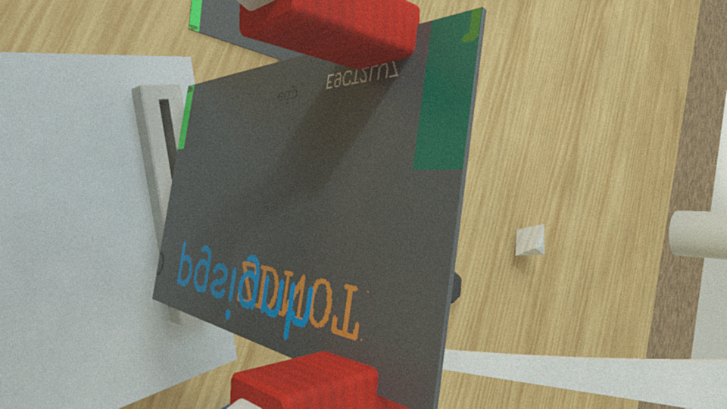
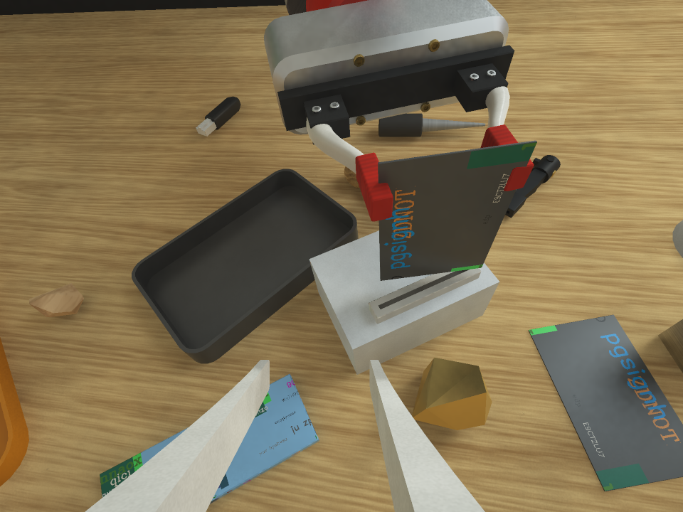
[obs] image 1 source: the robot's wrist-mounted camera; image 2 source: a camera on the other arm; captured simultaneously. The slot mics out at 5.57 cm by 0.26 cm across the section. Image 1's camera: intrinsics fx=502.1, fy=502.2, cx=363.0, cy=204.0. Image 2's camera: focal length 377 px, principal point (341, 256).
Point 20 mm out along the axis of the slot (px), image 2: (429, 266)
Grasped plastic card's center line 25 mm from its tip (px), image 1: (222, 193)

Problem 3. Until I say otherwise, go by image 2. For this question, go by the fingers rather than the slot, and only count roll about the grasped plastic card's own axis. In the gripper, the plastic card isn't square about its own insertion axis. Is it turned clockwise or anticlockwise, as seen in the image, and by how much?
clockwise, 7.6°

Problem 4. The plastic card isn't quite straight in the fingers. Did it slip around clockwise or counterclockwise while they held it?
It slipped around clockwise, 7.6 degrees.
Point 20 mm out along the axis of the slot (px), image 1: (215, 207)
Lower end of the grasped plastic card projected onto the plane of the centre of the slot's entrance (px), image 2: (429, 278)
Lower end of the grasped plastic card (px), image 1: (171, 190)

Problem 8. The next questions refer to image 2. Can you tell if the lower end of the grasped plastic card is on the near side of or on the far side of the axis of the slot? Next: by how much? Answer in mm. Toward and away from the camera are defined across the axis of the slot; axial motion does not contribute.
5.7 mm to the far side

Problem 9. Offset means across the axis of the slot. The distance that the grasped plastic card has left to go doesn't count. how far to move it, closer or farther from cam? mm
closer, 5.7 mm
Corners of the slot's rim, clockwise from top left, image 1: (158, 99), (168, 98), (201, 305), (192, 308)
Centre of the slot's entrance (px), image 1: (180, 206)

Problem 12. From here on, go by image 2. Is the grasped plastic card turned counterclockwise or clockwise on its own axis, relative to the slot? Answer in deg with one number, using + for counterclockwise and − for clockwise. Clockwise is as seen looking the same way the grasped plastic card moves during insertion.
-18.7

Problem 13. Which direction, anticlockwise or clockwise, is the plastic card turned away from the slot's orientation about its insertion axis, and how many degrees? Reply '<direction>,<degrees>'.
clockwise,18.7
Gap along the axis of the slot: 4.6 mm
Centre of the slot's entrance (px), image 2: (425, 286)
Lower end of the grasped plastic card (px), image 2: (430, 273)
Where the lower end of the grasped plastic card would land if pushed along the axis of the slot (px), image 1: (164, 190)
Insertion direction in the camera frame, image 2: [0.09, 0.57, 0.82]

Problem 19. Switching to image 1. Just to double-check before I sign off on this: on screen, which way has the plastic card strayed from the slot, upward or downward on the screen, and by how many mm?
Upward, 3.8 mm
